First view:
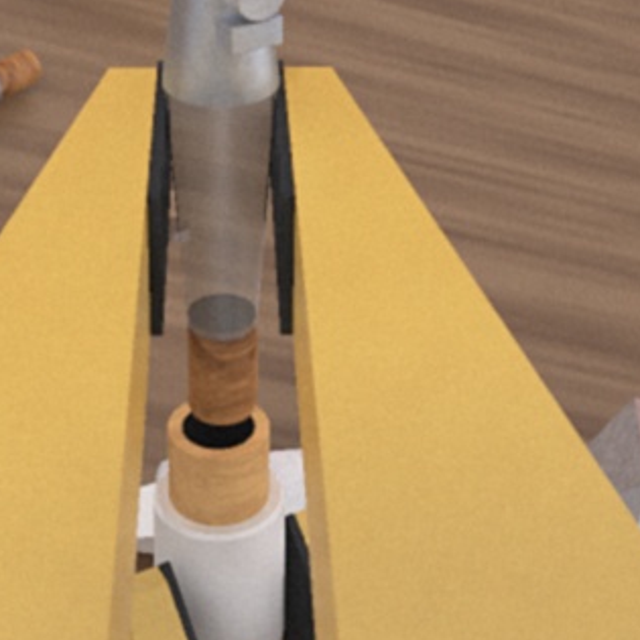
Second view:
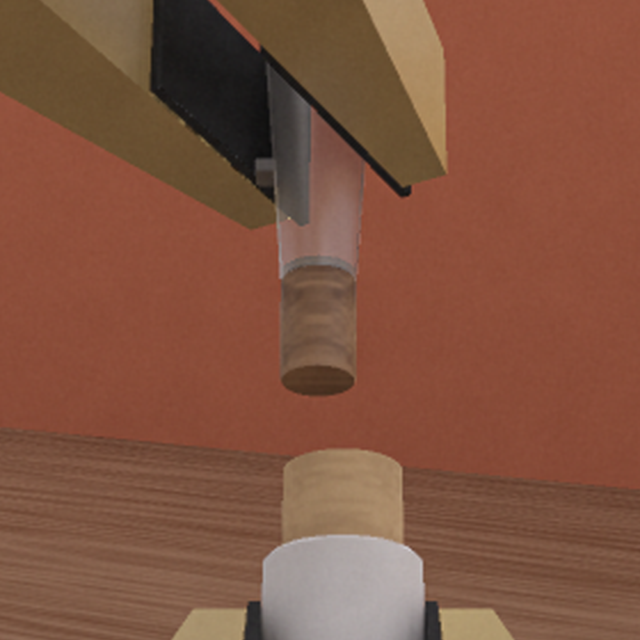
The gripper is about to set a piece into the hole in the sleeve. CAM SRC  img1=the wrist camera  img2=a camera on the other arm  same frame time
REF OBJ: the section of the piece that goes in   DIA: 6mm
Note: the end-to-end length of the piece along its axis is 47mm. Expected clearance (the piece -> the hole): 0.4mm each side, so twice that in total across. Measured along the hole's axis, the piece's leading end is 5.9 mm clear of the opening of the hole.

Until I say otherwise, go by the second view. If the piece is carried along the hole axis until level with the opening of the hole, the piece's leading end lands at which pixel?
(317, 450)
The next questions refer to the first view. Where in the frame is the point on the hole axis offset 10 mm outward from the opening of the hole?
(217, 334)
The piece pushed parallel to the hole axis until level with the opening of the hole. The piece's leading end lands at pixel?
(222, 459)
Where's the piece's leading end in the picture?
(222, 404)
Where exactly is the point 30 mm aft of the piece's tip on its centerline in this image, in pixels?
(220, 97)
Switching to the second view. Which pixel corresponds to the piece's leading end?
(318, 381)
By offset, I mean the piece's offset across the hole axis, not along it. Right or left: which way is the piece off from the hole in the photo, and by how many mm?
Left, 2.0 mm
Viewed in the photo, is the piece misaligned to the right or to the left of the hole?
Left
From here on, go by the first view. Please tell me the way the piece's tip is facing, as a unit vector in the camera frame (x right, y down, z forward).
[0.00, 0.93, 0.36]
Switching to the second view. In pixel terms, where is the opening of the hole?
(342, 472)
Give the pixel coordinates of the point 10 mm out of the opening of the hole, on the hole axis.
(342, 358)
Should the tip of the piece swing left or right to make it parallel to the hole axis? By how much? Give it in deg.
0.0°
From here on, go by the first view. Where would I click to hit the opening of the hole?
(218, 426)
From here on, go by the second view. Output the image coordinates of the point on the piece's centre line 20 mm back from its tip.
(319, 160)
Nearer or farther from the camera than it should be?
nearer
